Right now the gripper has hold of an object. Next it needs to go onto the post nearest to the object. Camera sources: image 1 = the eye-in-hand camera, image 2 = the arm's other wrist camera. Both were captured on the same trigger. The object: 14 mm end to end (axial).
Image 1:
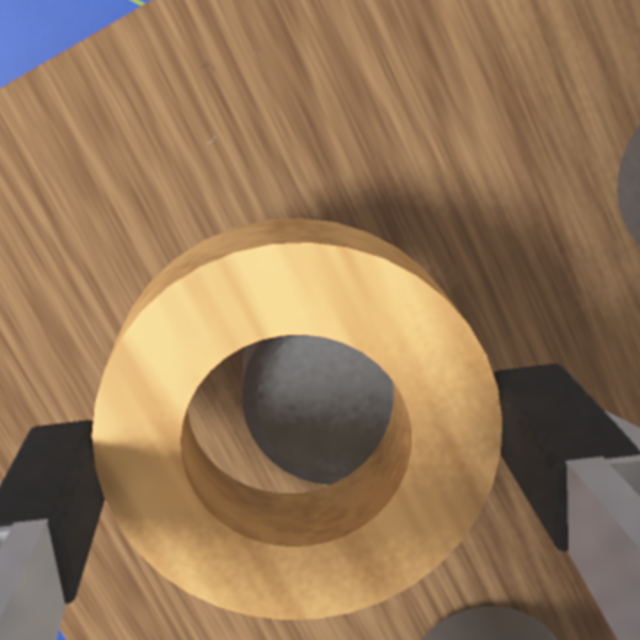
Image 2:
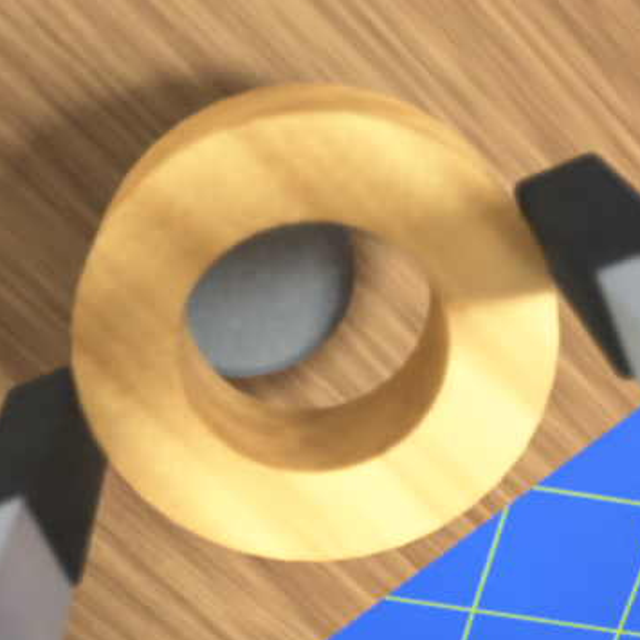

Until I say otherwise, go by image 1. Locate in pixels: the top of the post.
(337, 400)
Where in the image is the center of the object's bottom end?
(289, 400)
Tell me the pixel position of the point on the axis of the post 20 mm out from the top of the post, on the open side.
(352, 452)
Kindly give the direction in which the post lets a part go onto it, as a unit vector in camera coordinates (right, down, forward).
[0.05, -0.29, 0.96]
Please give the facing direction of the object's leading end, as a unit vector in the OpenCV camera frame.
[0.03, -0.36, 0.93]
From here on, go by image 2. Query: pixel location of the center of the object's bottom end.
(306, 298)
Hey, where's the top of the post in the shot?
(242, 283)
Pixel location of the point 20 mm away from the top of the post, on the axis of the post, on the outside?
(247, 370)
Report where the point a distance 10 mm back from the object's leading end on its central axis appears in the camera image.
(310, 334)
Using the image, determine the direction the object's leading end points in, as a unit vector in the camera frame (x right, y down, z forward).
[0.04, -0.34, 0.94]
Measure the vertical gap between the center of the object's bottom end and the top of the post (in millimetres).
5
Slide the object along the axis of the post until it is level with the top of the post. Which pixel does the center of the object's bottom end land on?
(303, 280)
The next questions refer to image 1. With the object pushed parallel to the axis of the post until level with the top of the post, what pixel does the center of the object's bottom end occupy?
(288, 389)
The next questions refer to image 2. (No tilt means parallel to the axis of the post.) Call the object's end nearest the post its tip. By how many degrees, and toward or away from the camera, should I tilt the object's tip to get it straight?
4 degrees, toward the camera.
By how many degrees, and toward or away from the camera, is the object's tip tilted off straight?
4 degrees, away from the camera.
